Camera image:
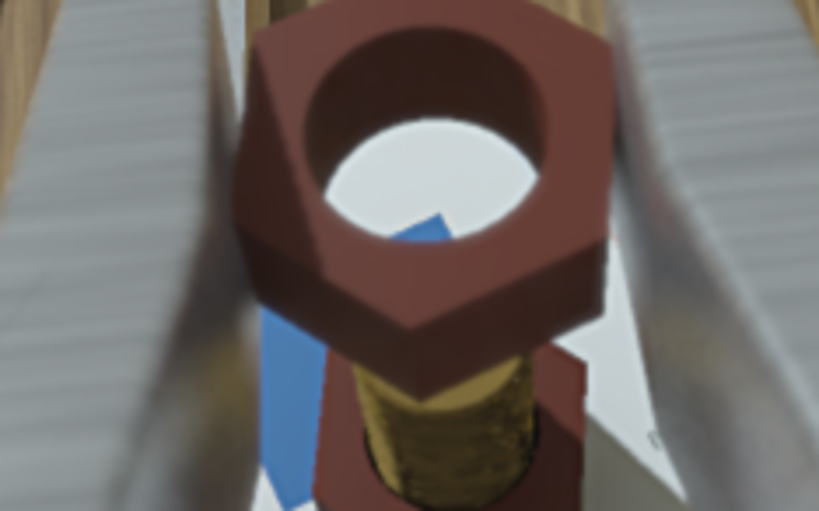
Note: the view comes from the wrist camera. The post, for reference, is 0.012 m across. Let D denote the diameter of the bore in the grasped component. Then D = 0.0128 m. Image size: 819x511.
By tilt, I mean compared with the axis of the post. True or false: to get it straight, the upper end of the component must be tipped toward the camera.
True
